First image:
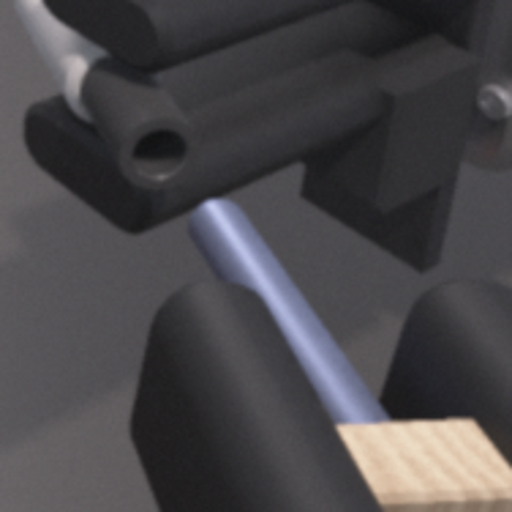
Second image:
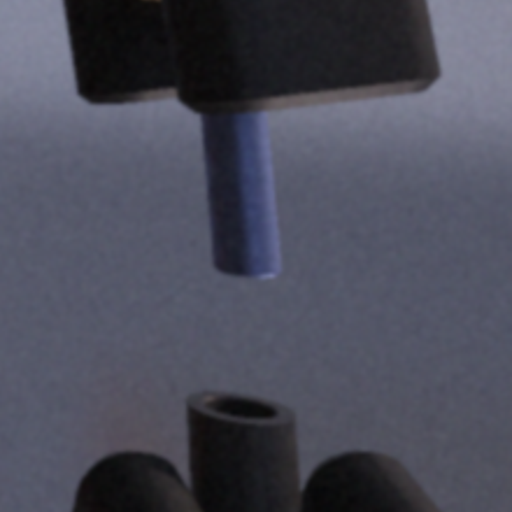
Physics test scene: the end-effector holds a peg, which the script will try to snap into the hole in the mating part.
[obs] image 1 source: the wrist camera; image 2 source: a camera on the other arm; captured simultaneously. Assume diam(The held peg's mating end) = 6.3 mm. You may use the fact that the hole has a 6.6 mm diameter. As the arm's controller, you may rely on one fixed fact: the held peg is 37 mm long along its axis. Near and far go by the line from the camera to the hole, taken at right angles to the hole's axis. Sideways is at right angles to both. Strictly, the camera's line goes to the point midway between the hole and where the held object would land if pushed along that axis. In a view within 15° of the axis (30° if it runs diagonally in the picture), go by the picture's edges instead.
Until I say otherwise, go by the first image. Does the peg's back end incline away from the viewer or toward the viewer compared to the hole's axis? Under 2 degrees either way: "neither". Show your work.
Tip at (214, 221)
30 mm back along its center line: (383, 475)
If it were straight, that would be at (375, 461)
The difference has a component of 17.3 px away from the viewer
At about 9.11 px/mm, that's 17.3 / 9.11 = 1.9 mm
Its back end leans asin(1.9 / 30) = 4° that way, so its tip points toward the viewer
=> Away
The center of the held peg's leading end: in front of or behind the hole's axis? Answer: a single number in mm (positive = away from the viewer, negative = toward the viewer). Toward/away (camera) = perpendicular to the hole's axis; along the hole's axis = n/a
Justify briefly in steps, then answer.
The first image: tip at (214, 221), hole at (160, 154)
The second image: tip at (246, 271), hole at (239, 407)
Let g be the gap along the axis, d the offset away from the first image's camera, and s the offset to the right in the first image
s ≈ 0.9 mm
In the first image it looks 8.3 mm out along the axis: 0.66 g + 0.75 d = 8.3
In the second image it looks 13.7 mm out along the axis: 0.96 g - 0.26 d - 0.12 s = 13.7
Solving: g = 14.0 mm, d = -1.3 mm
=> -1.3
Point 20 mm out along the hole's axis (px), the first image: (237, 271)
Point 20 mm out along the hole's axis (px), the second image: (229, 215)
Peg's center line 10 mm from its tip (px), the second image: (238, 177)
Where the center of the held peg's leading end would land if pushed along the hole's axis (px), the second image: (254, 407)
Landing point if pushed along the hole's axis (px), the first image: (161, 143)
